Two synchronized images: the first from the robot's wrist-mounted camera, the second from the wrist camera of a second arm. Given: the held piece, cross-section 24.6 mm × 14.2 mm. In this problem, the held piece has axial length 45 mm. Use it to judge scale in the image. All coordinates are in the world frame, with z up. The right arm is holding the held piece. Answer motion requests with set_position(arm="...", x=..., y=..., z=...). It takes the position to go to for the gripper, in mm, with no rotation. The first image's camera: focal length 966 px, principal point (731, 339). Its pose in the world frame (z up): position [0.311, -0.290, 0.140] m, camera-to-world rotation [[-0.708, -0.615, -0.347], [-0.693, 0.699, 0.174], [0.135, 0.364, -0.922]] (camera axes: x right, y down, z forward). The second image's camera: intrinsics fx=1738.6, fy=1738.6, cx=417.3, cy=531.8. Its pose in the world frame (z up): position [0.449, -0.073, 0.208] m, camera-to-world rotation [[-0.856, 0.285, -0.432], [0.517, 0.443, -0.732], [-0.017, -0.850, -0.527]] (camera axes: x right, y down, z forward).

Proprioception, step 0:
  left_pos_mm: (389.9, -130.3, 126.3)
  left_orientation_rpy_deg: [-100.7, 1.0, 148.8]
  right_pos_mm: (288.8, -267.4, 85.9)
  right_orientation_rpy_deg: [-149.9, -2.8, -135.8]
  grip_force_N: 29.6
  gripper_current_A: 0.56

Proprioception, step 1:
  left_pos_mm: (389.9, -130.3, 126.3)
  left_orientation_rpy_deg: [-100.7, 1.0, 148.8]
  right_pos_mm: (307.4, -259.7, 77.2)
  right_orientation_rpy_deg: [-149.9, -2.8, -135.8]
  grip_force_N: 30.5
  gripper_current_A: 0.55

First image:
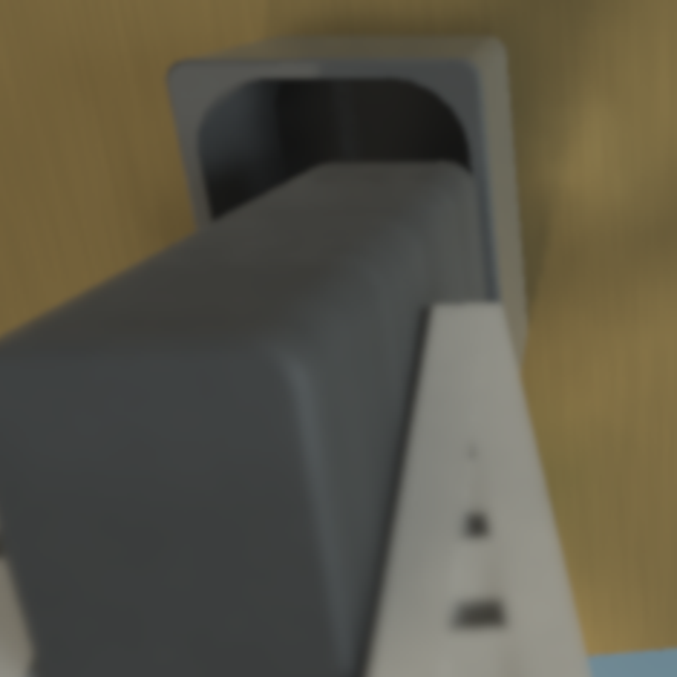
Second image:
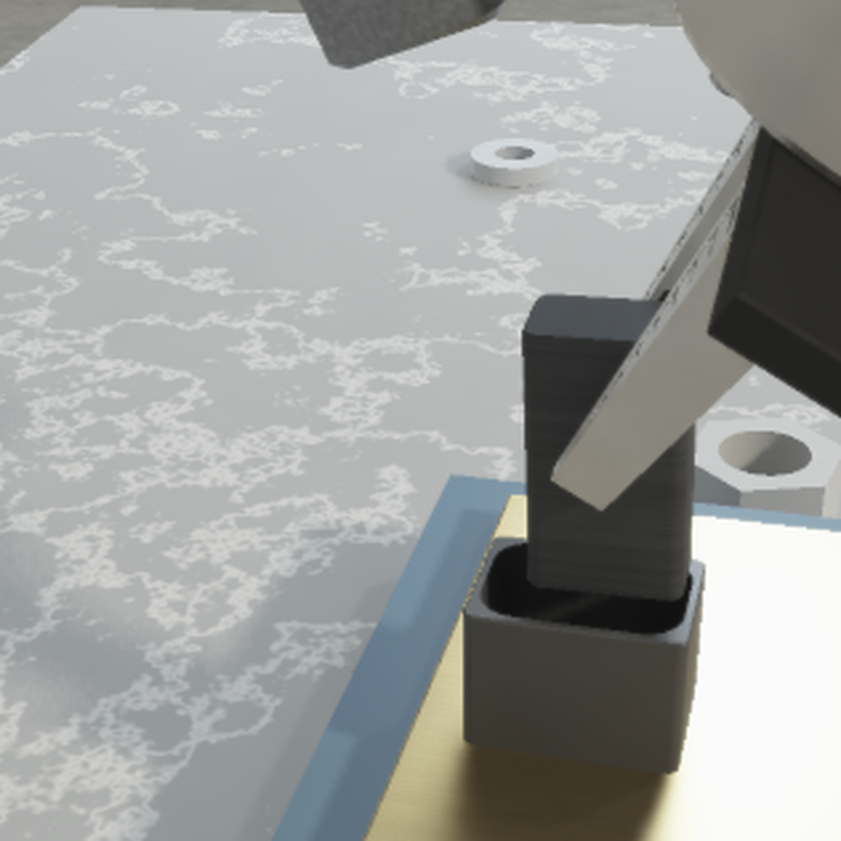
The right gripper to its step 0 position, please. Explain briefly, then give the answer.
Now at (307.4, -259.7, 77.2)
Move by (-18.6, -7.7, 8.7)
x: 307.4 - 18.6 = 288.8
y: -259.7 - 7.7 = -267.4
z: 77.2 + 8.7 = 85.9
Final answer: set_position(arm="right", x=288.8, y=-267.4, z=85.9)
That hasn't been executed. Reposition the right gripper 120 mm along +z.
set_position(arm="right", x=307.4, y=-259.7, z=197.2)
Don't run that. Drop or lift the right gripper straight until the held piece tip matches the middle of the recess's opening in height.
set_position(arm="right", x=307.4, y=-259.7, z=76.4)
